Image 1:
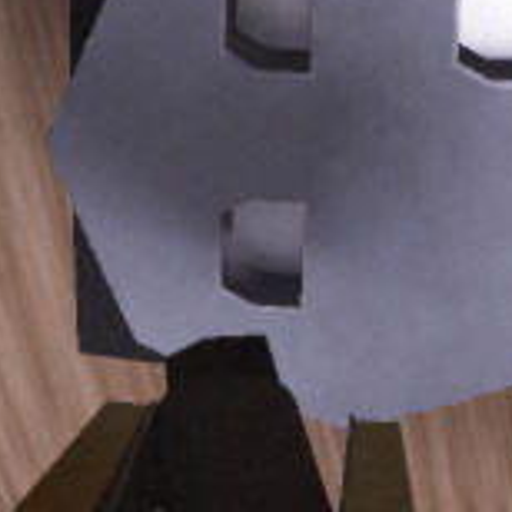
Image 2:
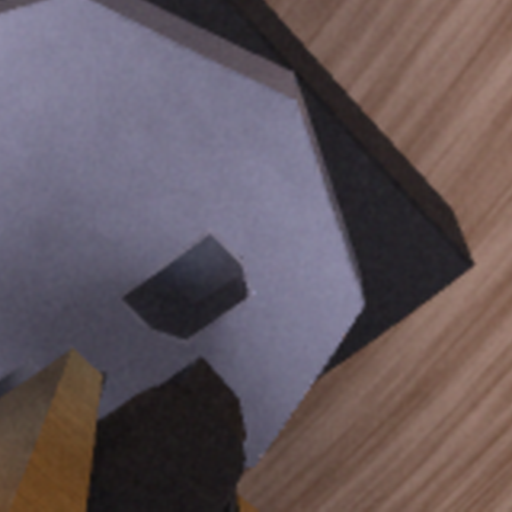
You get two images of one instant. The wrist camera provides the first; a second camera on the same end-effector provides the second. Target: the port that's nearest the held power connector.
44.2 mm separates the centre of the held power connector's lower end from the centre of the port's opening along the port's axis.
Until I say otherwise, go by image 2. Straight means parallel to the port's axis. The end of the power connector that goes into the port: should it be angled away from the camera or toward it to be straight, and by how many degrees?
Toward the camera, 10°
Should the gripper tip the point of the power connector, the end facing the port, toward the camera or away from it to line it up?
Toward the camera
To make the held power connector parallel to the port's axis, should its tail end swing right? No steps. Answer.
yes
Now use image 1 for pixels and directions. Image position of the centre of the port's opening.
(261, 253)
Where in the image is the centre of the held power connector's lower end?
(216, 396)
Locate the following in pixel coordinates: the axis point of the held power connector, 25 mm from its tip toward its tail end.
(239, 504)
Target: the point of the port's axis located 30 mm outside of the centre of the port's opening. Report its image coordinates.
(236, 341)
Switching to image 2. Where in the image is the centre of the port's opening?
(191, 292)
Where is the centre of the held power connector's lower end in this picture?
(178, 427)
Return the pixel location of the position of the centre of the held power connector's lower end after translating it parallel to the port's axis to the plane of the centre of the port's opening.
(197, 293)
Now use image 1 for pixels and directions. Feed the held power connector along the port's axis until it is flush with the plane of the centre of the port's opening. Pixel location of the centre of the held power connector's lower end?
(257, 257)
